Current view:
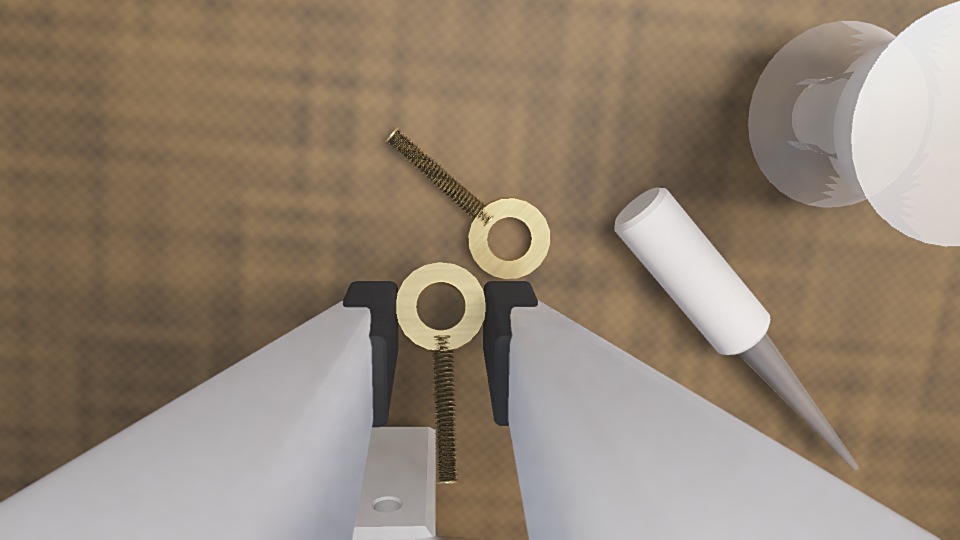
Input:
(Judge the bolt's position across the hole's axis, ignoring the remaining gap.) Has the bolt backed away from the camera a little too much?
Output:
Yes

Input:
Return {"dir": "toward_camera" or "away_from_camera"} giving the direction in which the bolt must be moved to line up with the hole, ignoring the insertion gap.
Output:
{"dir": "toward_camera"}

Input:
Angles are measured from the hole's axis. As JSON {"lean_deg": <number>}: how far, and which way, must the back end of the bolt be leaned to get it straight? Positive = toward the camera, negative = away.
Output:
{"lean_deg": 27.2}

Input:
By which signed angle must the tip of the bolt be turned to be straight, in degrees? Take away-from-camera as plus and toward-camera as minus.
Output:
+27.2°

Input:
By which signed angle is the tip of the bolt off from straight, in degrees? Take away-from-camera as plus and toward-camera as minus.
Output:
-27.2°

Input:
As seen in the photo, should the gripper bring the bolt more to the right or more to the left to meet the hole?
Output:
It should bring it more to the left.

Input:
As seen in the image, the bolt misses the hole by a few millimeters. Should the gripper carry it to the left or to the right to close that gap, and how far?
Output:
To the left, 10.1 mm
